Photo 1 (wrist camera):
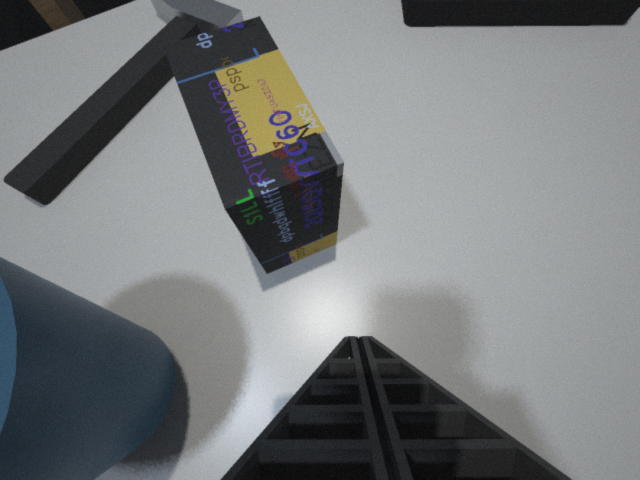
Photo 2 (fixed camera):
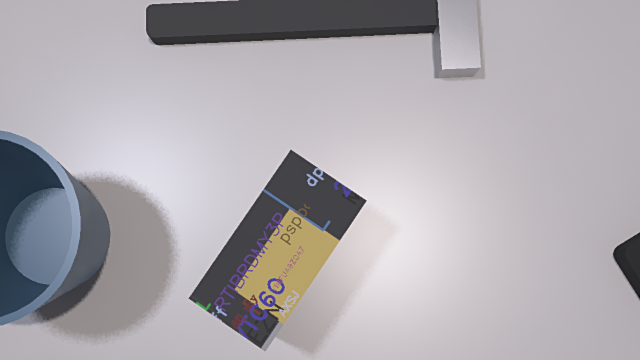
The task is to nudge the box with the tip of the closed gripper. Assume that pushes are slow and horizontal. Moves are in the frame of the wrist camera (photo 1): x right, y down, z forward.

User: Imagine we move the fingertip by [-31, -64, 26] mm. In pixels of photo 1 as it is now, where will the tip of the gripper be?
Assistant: [269, 156]

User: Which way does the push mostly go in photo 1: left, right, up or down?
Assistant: up

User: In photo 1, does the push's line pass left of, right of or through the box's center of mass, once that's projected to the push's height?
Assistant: Through it

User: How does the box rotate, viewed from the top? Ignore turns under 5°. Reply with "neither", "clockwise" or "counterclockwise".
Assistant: neither
